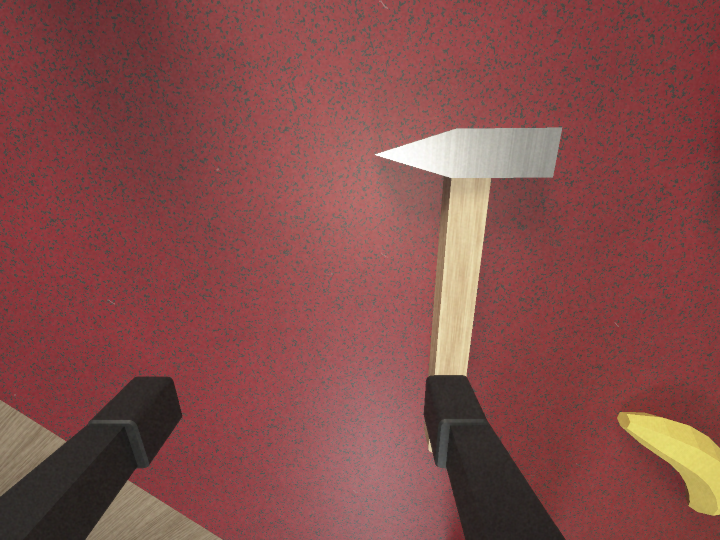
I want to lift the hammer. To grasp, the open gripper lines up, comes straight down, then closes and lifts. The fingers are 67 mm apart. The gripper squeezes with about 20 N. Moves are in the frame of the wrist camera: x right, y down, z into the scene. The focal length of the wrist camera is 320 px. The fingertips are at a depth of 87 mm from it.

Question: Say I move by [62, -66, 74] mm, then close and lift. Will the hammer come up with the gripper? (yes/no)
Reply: yes

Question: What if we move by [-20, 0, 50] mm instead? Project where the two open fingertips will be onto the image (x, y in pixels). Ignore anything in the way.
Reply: [197, 351] and [353, 350]

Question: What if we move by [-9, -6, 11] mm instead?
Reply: [169, 363] and [386, 362]
